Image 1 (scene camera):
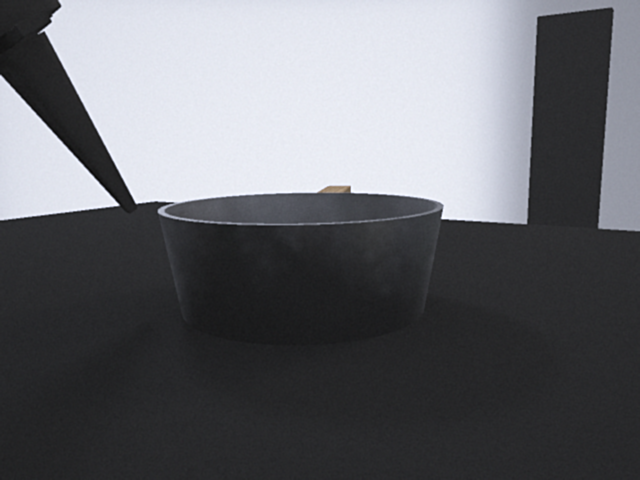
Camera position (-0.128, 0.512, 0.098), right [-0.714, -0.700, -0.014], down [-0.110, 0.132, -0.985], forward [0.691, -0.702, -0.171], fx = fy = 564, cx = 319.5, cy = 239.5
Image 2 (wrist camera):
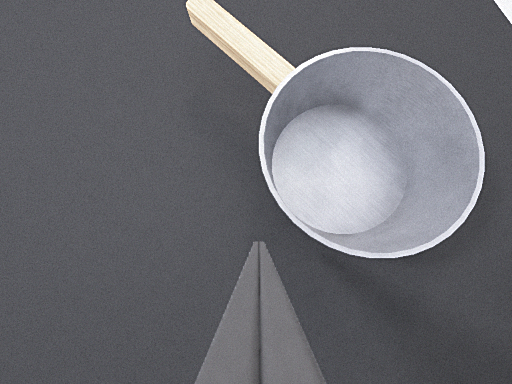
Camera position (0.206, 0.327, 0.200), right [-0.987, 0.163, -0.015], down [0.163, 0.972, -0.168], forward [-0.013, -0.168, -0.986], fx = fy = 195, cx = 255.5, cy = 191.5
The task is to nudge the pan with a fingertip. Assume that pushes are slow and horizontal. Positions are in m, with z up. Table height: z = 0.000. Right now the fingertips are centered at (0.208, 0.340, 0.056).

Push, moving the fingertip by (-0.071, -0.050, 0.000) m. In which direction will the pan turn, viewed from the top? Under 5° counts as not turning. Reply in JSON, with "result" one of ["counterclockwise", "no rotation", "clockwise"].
{"result": "no rotation"}

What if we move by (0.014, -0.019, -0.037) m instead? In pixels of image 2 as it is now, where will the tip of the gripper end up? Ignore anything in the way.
(240, 222)

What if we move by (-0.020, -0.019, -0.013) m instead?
(279, 214)
